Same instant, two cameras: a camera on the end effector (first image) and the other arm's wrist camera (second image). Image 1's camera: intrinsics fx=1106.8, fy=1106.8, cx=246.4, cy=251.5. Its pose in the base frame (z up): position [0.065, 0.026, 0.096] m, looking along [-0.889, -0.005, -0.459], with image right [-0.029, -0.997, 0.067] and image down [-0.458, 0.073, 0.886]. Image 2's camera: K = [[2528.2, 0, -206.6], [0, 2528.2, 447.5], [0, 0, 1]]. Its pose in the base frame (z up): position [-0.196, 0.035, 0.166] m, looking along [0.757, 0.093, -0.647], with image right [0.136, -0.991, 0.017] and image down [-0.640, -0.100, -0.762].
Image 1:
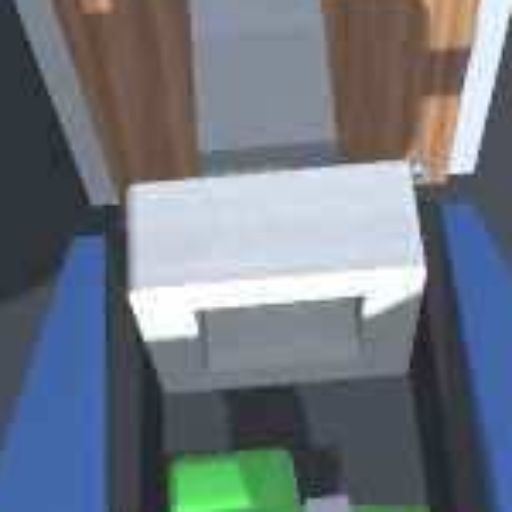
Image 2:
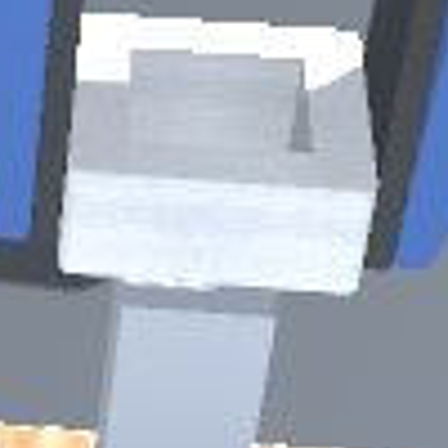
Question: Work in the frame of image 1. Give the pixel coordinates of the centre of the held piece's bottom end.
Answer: [272, 236]
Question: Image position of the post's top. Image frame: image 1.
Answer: [270, 181]
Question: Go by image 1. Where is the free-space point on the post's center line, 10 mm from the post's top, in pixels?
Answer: [279, 277]
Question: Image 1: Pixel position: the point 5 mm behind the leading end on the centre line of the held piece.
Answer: [277, 286]
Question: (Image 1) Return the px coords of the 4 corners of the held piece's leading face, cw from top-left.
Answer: [124, 182], [410, 156], [394, 281], [161, 301]
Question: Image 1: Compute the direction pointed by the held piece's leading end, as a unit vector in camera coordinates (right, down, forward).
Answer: [-0.07, -0.89, 0.46]
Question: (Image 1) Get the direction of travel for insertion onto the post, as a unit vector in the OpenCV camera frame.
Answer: [-0.07, -0.89, 0.46]
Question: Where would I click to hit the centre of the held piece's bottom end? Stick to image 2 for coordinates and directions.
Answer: [203, 200]
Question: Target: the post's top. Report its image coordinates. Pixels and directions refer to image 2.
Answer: [197, 266]
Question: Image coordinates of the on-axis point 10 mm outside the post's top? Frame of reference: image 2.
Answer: [212, 165]
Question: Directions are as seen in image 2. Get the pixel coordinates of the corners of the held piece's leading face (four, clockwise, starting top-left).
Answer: [63, 112], [339, 132], [358, 297], [56, 274]
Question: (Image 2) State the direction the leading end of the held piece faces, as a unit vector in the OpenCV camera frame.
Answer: [-0.02, 0.76, 0.65]
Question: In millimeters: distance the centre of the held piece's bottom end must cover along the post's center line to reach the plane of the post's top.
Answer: 6.1 mm
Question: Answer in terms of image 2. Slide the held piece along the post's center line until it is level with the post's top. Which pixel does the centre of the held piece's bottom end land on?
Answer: [194, 262]
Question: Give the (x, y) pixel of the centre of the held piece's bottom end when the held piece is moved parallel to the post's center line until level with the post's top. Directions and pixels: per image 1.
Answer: [267, 178]
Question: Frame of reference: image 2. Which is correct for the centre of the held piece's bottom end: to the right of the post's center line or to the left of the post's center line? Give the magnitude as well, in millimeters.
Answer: 0.3 mm left
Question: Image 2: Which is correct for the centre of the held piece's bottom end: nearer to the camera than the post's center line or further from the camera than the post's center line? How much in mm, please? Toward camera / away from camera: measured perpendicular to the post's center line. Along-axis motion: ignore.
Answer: 0.6 mm further
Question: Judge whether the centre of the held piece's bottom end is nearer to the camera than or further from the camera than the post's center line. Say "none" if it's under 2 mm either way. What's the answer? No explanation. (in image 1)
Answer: none
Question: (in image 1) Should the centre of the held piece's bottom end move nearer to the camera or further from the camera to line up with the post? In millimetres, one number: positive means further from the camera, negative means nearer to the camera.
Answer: 0.6
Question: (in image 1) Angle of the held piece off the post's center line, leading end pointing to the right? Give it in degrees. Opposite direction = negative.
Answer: 0
